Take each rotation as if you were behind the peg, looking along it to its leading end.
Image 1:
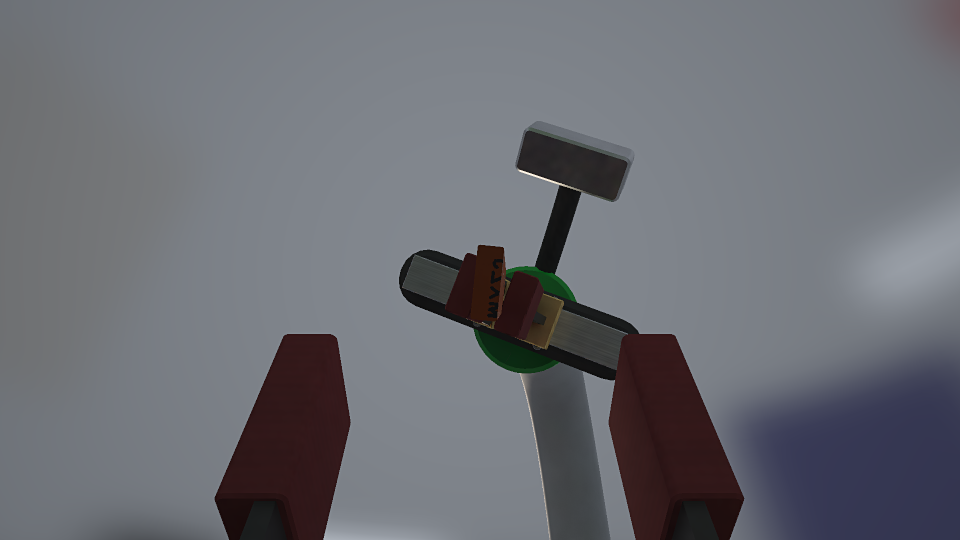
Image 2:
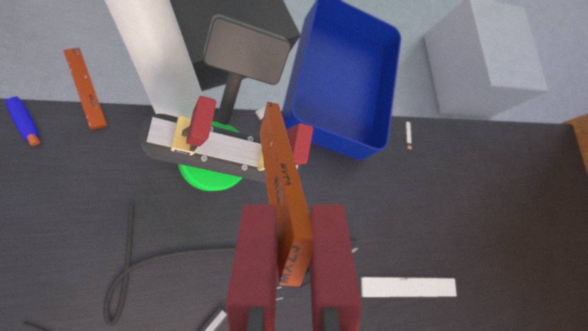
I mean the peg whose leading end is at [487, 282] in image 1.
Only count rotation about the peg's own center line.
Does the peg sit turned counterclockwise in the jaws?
no
